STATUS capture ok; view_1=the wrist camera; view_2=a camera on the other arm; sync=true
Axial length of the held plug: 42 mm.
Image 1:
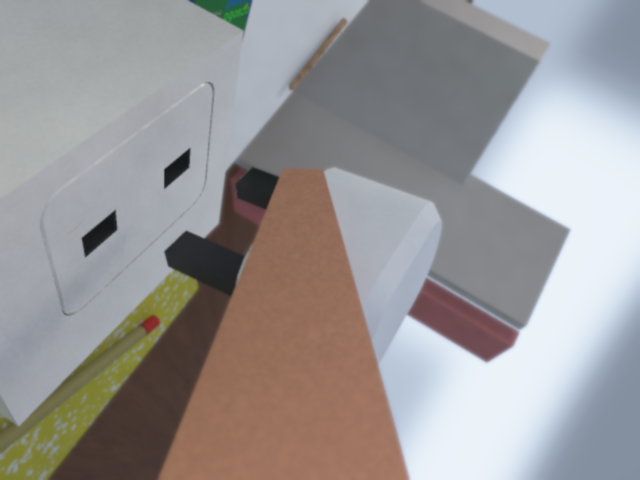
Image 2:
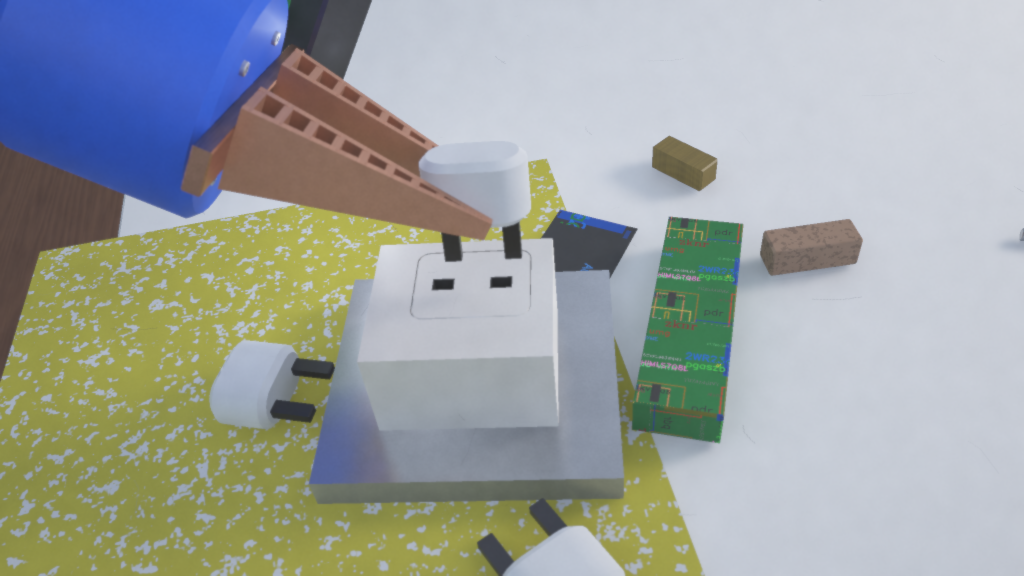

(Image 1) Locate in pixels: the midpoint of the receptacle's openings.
[141, 198]
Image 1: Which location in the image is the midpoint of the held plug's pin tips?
[211, 212]
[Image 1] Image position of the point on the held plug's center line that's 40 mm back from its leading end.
[397, 290]
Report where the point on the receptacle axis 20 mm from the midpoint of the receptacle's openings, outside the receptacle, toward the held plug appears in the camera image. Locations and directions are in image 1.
[225, 251]
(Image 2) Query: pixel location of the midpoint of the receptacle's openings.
[472, 283]
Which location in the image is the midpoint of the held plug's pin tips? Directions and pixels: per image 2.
[483, 258]
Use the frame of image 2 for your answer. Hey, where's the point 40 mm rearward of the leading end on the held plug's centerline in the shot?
[472, 156]
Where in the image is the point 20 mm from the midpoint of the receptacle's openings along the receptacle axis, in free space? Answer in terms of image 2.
[465, 243]
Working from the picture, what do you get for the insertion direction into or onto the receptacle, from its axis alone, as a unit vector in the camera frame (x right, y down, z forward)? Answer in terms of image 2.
[0.08, 0.70, 0.70]
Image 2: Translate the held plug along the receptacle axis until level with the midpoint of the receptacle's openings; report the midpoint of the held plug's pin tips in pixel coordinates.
[487, 282]
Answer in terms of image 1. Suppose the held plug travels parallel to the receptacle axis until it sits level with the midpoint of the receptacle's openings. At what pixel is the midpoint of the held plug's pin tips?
[160, 181]
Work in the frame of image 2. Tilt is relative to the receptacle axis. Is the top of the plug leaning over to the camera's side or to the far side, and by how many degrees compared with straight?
To the far side, 14 degrees.
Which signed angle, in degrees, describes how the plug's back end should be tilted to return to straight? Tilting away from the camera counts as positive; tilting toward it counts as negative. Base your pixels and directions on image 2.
-14°
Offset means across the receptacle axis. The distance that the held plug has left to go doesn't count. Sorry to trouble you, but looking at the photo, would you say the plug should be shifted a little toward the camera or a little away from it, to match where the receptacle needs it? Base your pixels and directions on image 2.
away
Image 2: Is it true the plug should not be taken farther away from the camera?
No
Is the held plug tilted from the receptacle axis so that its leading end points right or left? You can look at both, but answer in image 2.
Left
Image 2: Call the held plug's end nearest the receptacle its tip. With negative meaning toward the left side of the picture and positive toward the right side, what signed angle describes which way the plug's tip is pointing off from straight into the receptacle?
-2°
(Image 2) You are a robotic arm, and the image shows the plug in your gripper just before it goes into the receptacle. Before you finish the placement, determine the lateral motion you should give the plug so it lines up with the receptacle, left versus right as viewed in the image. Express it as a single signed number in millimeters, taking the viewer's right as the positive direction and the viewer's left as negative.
-5.7 mm
